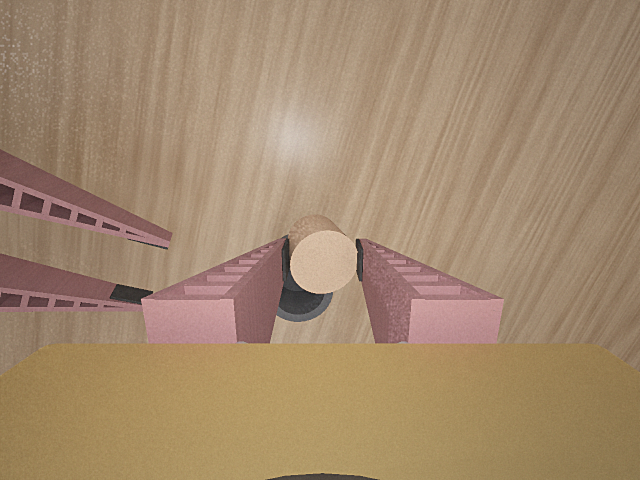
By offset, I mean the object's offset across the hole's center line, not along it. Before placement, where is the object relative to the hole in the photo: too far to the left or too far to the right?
It's too far to the right.

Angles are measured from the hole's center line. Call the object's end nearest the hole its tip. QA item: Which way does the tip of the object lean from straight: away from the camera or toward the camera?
The tip leans 4° toward the camera.

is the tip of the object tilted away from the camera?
no

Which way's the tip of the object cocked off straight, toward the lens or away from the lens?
Toward

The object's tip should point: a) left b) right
b

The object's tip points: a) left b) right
a

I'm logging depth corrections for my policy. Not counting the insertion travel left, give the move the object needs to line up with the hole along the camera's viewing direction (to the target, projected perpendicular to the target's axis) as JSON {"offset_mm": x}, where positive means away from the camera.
{"offset_mm": 35.2}

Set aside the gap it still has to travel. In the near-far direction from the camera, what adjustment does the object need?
Move it farther from the camera.

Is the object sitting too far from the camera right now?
No
